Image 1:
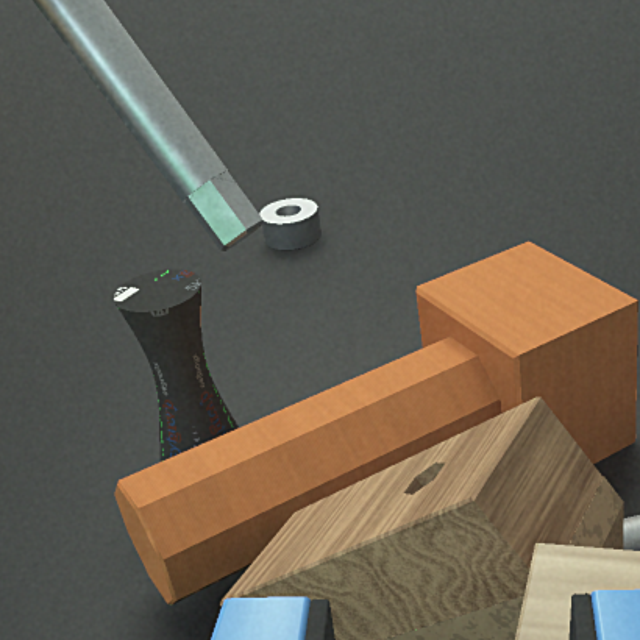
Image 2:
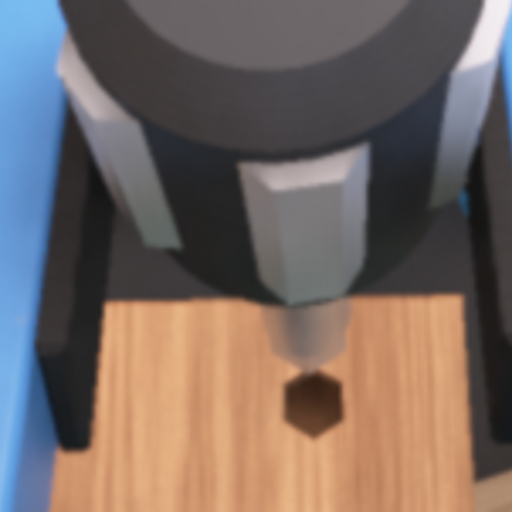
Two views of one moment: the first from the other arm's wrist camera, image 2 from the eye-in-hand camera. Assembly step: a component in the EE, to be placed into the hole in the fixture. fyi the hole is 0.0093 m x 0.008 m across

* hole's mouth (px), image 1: (424, 478)
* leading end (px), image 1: (243, 237)
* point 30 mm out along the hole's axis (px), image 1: (313, 344)
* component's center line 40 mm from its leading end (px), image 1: (88, 27)
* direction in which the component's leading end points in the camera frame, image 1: [0.57, 0.80, 0.18]
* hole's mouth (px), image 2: (313, 402)
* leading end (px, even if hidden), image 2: (308, 331)
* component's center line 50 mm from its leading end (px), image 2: (296, 200)
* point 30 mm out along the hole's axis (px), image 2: (310, 381)
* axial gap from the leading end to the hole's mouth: 50.5 mm
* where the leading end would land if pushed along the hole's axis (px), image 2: (313, 376)
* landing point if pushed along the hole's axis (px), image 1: (432, 467)

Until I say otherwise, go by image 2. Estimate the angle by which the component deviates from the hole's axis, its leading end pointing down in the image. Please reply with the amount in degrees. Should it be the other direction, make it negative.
5

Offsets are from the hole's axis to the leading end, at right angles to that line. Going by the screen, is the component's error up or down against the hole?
The error is up on the screen.

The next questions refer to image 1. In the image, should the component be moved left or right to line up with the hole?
Left

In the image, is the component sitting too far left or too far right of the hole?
Right
